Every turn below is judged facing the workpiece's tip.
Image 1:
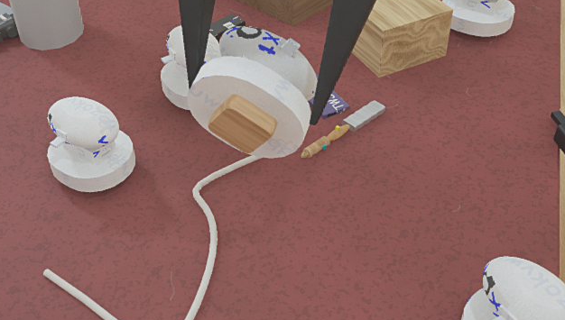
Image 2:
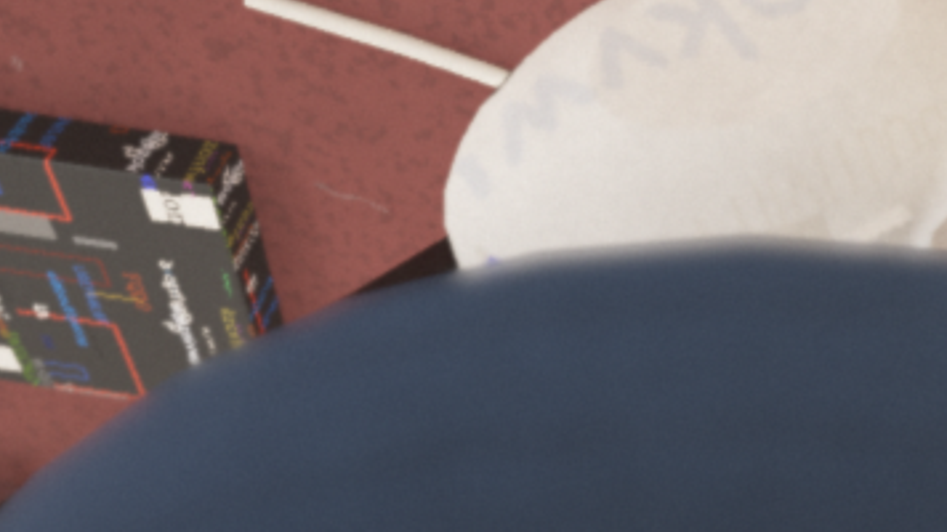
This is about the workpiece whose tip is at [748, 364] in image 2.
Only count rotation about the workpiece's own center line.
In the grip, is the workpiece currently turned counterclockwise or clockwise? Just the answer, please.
clockwise
